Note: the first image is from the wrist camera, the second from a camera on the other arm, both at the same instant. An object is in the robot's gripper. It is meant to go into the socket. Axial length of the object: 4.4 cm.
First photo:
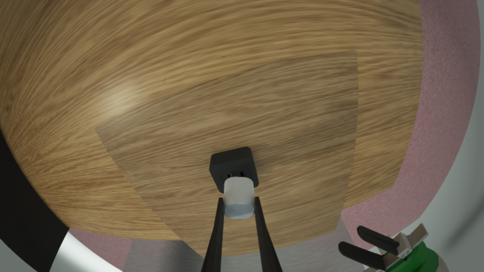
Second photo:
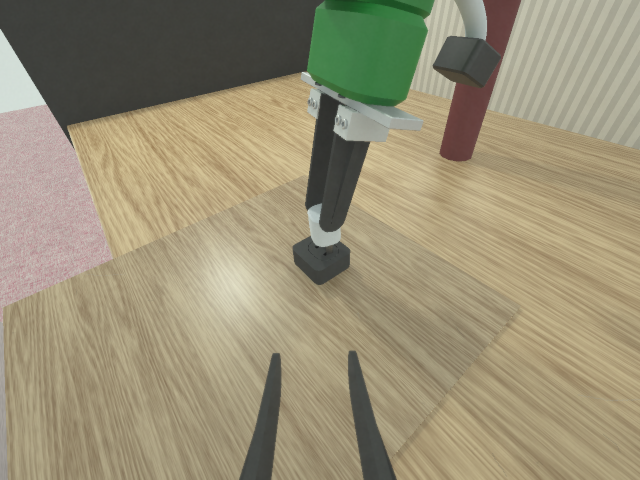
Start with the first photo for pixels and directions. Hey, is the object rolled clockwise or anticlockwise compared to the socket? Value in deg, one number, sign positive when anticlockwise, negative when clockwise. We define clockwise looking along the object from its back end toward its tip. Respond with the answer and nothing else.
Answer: -19
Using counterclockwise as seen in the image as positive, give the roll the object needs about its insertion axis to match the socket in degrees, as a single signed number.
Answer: 19
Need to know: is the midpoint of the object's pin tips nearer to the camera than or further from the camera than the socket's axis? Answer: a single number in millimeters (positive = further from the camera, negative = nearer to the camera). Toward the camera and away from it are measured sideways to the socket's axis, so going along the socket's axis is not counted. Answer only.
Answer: -3
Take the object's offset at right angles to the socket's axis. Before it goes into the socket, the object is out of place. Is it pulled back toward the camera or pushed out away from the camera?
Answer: Pulled back
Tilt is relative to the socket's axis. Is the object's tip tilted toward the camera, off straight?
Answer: Yes.
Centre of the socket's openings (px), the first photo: [236, 176]
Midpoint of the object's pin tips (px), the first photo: [238, 174]
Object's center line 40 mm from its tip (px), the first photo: [239, 207]
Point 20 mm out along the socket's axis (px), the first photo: [236, 190]
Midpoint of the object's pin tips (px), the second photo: [327, 249]
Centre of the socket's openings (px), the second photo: [323, 249]
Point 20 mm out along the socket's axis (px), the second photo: [322, 233]
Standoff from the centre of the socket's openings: 0 mm
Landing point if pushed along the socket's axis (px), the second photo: [327, 249]
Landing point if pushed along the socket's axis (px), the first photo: [238, 173]
